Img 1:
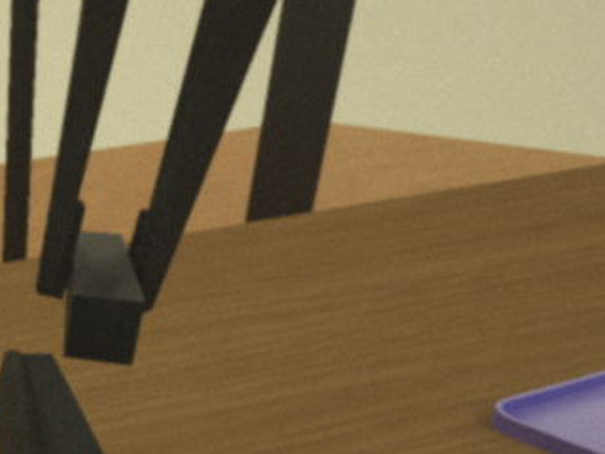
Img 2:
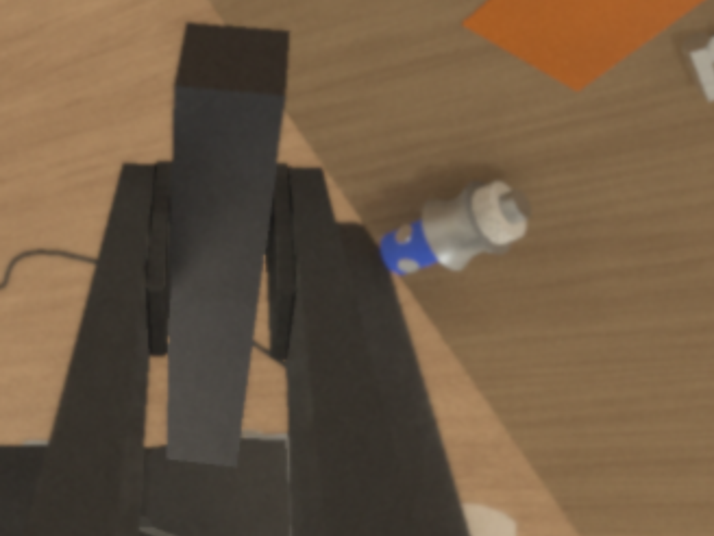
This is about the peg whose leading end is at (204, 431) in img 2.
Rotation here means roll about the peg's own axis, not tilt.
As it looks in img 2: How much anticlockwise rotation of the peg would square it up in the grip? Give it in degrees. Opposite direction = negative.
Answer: +5

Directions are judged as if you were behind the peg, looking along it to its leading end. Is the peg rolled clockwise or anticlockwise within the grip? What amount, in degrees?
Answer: 5° clockwise
